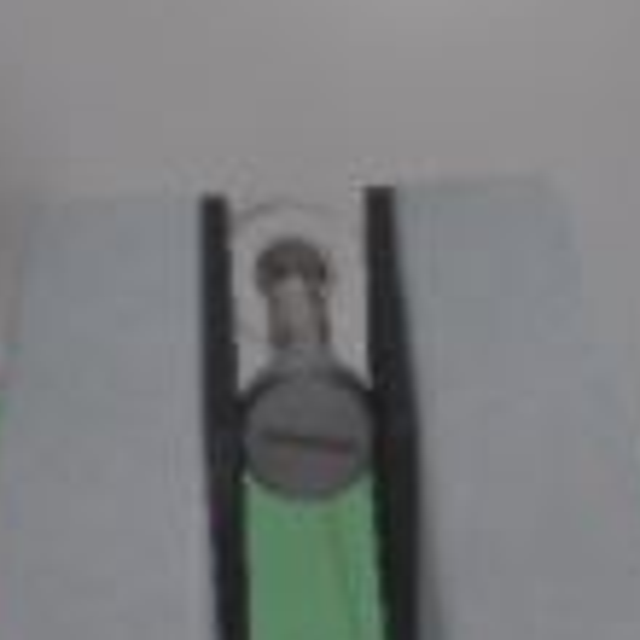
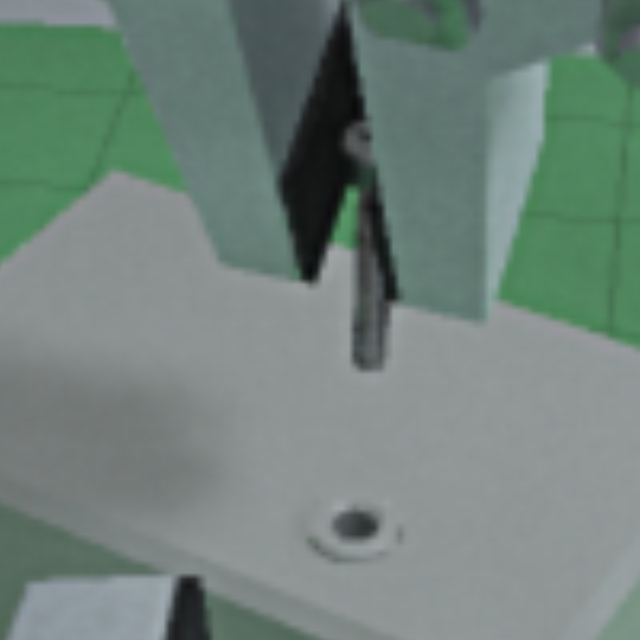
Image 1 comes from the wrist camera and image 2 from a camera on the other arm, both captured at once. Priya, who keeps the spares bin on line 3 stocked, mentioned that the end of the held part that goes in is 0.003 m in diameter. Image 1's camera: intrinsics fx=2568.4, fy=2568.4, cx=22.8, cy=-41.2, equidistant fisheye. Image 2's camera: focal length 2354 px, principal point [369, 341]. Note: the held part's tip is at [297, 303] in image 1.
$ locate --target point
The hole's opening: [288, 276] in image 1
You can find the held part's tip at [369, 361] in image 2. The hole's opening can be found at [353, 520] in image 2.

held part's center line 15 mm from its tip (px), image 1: [303, 384]
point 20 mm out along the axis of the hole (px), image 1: [267, 344]
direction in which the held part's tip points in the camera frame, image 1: [0.09, -0.10, 0.99]
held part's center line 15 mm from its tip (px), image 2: [374, 222]
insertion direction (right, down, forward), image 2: [0.02, 0.78, 0.62]
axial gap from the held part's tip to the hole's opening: 17.1 mm
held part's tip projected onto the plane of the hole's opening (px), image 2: [373, 513]
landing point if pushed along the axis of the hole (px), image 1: [312, 250]
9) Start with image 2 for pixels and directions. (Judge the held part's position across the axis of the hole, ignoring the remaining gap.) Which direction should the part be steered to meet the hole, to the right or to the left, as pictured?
It should be steered to the left.
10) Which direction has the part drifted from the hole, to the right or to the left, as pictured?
It has drifted to the right.
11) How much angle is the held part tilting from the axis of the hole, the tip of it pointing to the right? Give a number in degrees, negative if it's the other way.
-2
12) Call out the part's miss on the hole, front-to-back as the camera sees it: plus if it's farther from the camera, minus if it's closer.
+0.9 mm
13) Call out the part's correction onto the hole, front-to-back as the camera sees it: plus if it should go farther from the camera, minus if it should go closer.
-0.9 mm
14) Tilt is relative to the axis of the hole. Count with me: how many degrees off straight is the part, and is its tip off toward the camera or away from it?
5 degrees, away from the camera.
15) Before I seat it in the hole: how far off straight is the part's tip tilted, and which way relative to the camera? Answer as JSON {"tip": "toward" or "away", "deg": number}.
{"tip": "away", "deg": 5}
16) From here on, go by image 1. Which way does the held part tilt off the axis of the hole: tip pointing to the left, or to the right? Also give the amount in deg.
4 degrees left
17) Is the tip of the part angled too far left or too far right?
Too far left
